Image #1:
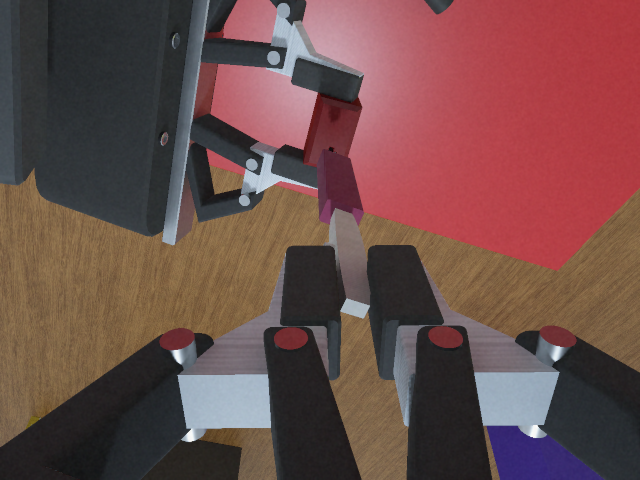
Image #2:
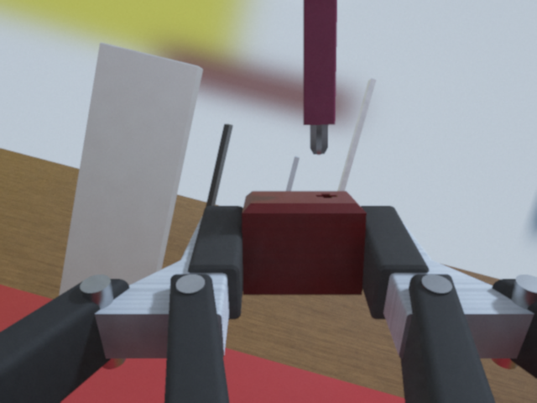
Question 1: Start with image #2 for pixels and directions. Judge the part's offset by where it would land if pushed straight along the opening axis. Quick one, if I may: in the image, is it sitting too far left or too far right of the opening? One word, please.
left
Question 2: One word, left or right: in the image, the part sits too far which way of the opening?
left
